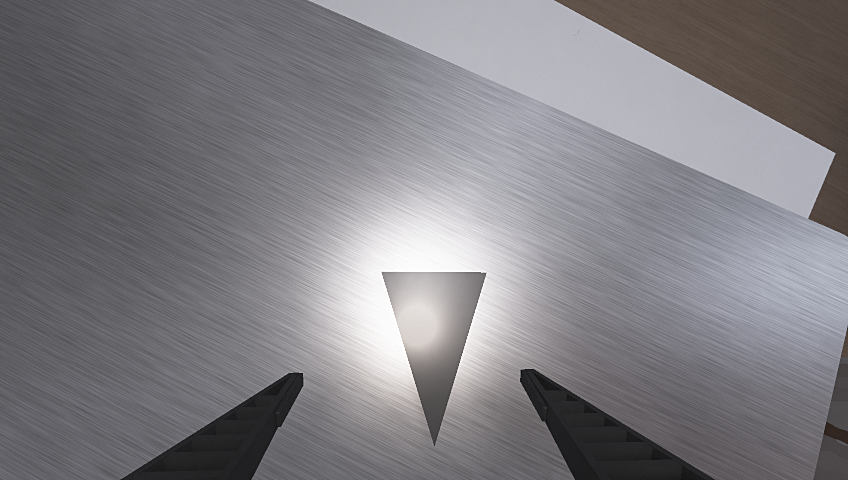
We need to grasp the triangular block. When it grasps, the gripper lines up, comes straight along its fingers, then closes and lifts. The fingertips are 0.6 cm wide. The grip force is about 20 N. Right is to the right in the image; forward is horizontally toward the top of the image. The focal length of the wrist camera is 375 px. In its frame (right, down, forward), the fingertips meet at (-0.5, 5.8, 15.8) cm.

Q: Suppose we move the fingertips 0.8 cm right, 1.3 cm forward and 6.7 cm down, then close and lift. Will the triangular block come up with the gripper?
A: Yes.

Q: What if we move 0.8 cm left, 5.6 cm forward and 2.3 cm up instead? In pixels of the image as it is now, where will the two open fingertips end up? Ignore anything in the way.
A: (275, 235) and (508, 234)

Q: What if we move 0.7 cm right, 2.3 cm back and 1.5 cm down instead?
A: (325, 428) and (528, 424)
